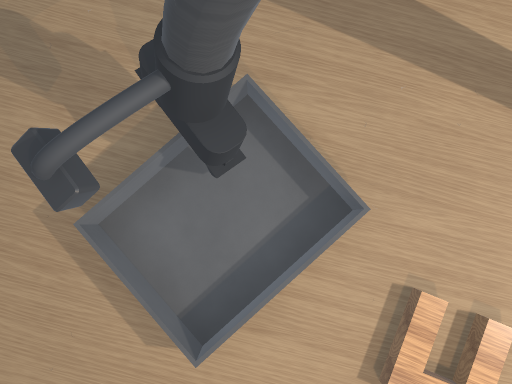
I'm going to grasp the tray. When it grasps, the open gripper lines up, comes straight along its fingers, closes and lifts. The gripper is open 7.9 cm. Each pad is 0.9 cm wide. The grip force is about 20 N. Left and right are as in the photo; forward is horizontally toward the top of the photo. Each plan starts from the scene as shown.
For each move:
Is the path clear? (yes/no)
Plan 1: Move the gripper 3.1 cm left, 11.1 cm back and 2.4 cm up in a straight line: no
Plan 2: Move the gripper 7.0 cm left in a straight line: no
